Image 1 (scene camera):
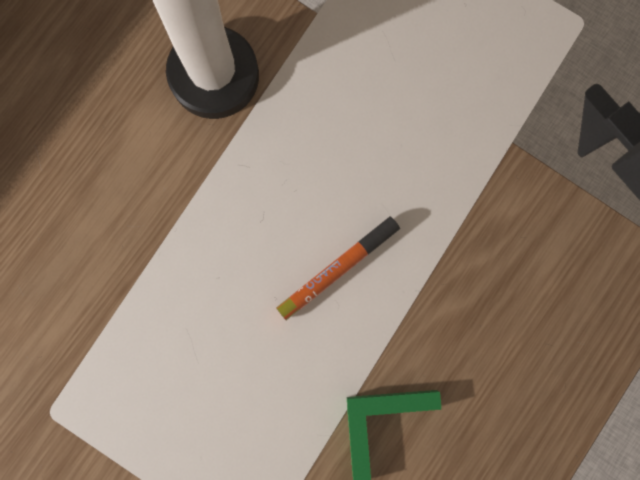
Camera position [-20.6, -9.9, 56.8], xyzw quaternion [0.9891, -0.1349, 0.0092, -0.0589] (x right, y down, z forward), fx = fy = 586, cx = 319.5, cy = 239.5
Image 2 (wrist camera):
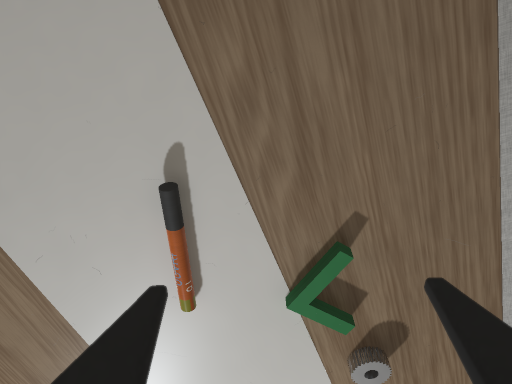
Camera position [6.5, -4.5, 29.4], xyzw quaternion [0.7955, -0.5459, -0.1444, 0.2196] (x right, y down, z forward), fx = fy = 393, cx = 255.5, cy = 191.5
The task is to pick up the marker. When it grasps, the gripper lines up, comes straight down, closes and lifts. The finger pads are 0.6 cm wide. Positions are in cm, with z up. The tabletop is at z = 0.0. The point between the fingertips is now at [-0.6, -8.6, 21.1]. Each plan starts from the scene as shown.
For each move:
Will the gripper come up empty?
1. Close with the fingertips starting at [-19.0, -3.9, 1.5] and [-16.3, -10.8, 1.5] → Yes.
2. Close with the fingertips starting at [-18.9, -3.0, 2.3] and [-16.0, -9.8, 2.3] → Yes.
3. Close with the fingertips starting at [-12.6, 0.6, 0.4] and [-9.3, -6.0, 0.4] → Yes.
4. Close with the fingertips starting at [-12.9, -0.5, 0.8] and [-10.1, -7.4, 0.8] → No.
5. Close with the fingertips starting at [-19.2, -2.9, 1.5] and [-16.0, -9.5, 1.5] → Yes.
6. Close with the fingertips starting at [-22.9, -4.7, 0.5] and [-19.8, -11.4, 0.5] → No.
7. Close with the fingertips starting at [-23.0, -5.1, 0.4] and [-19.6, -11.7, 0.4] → No.
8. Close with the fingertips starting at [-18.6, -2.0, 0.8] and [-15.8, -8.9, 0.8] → No.
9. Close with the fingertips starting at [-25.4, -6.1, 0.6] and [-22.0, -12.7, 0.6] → No.
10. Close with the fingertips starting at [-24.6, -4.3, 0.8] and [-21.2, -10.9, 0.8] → No.
